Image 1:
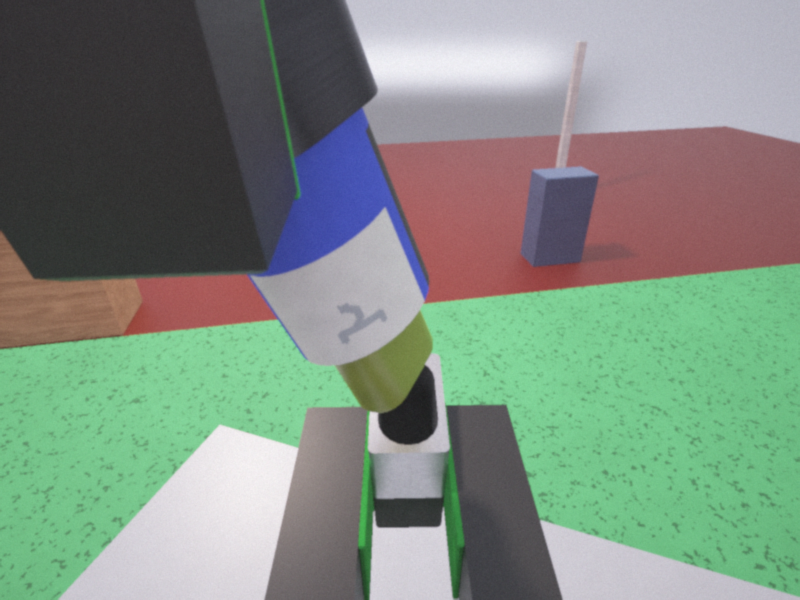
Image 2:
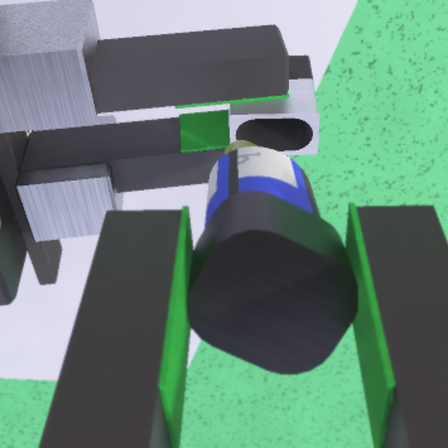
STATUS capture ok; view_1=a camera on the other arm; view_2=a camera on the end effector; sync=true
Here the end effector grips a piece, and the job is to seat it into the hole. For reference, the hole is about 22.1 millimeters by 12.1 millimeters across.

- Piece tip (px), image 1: [398, 371]
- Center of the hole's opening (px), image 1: [407, 398]
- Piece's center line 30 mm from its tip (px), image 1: [325, 232]
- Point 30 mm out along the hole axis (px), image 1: [407, 282]
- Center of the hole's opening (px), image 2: [274, 135]
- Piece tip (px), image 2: [257, 163]
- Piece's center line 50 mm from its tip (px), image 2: [270, 274]
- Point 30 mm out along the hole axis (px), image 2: [279, 215]
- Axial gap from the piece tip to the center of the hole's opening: 14 mm
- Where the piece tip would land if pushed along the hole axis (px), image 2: [257, 130]
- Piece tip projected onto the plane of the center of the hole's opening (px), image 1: [399, 417]
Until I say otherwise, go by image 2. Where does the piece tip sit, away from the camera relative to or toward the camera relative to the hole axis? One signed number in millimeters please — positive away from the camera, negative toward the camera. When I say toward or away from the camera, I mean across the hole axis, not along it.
-2
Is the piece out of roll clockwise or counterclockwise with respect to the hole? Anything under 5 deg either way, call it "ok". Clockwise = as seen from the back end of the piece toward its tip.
Clockwise
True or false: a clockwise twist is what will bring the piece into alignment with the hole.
False
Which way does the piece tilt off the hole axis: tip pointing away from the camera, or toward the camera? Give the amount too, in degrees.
Away, 19 deg
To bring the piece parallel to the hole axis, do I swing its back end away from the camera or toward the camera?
Away
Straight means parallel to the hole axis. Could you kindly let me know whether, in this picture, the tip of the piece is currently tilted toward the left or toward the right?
The tip is tilted toward the left.
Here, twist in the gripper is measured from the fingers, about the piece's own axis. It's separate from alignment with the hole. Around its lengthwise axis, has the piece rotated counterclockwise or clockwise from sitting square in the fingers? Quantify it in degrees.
Clockwise, 30 deg
